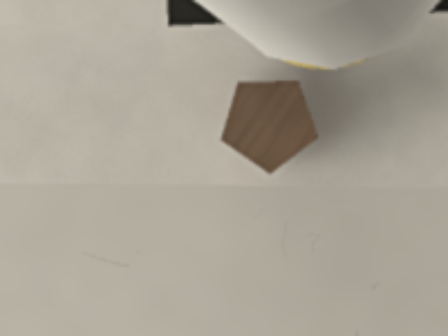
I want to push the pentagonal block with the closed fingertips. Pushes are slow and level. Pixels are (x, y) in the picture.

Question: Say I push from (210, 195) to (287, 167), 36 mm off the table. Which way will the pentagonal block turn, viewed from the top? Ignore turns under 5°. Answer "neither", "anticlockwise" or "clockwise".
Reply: anticlockwise
